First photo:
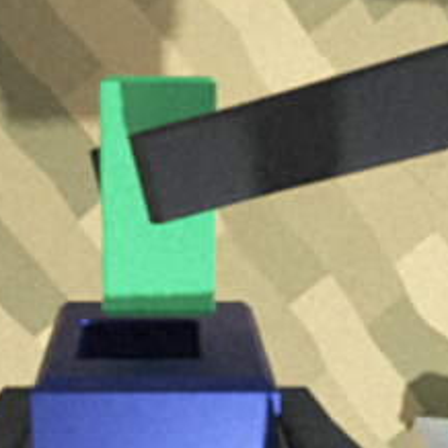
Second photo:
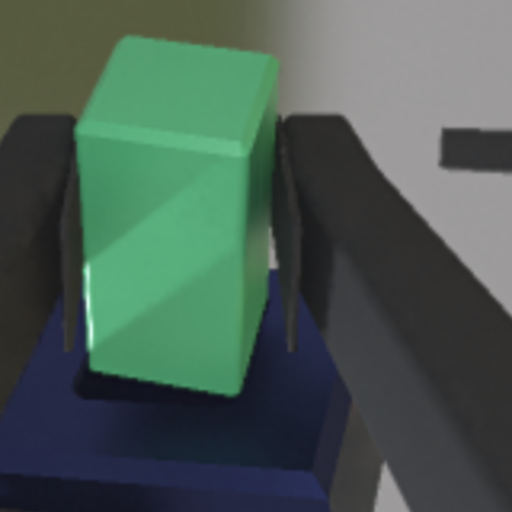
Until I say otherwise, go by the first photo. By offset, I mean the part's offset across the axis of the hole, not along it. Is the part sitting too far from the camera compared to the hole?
Yes

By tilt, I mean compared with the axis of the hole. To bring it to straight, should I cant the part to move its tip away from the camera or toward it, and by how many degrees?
Tip away from the camera, 12°

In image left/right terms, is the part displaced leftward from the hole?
No

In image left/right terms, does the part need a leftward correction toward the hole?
Yes

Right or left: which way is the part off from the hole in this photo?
It's off to the right.
